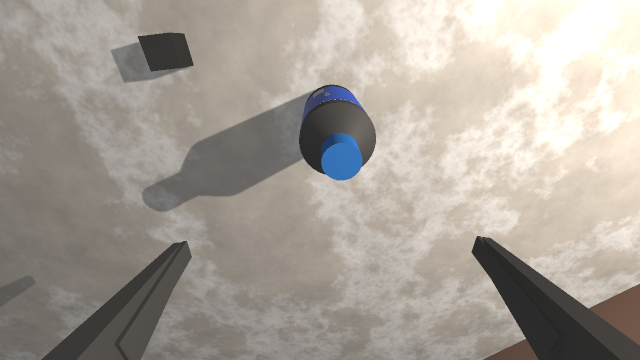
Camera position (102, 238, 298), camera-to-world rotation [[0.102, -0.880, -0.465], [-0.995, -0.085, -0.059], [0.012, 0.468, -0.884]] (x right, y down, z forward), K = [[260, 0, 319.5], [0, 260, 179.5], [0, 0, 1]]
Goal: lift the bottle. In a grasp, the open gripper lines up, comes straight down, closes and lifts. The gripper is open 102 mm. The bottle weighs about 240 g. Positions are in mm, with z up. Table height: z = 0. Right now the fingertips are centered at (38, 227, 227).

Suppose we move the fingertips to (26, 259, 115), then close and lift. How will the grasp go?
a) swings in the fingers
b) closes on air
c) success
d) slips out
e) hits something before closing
e
